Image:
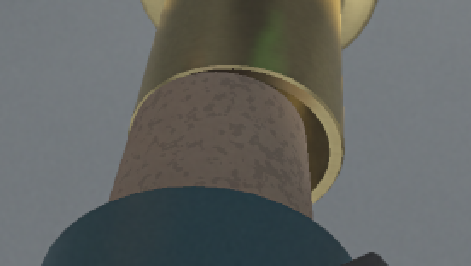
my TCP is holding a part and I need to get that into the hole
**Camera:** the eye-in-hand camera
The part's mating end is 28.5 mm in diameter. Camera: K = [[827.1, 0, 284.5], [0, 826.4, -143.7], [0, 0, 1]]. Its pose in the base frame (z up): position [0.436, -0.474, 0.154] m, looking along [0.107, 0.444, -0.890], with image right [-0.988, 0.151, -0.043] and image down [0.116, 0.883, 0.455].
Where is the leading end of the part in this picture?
(218, 140)

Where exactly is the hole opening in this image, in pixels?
(235, 150)

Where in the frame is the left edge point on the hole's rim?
(142, 138)

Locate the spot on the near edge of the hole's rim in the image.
(245, 79)

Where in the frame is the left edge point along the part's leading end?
(131, 131)

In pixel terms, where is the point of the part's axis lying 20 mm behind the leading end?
(206, 256)

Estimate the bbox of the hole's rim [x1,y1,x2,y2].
[142, 78, 329, 215]

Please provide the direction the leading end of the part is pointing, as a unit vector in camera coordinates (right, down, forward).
[0.01, -0.44, 0.90]

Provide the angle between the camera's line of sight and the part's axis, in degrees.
45°

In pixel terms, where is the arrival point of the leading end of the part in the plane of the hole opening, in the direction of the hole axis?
(220, 133)

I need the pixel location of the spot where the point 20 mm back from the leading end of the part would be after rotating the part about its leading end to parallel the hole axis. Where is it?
(201, 258)

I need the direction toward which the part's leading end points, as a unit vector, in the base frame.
[0.04, 0.02, -1.00]

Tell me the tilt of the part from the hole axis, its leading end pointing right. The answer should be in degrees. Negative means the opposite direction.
-2

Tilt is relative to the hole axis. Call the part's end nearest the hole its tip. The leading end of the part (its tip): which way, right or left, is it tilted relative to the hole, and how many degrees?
Left, 2°

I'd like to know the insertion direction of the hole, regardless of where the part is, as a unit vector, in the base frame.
[0.00, 0.00, -1.00]

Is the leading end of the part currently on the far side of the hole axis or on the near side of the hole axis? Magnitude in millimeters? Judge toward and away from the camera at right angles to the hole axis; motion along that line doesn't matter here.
near side, 3 mm

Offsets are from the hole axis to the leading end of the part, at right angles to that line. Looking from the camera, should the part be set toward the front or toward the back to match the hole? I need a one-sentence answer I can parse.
It should be set toward the back.

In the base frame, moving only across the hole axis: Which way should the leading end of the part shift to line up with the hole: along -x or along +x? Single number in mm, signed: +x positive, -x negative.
-2

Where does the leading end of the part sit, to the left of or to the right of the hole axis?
left

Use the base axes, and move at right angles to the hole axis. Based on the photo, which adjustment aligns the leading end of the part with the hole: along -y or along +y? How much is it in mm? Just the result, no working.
+y, 4 mm

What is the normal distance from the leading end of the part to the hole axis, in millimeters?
4 mm
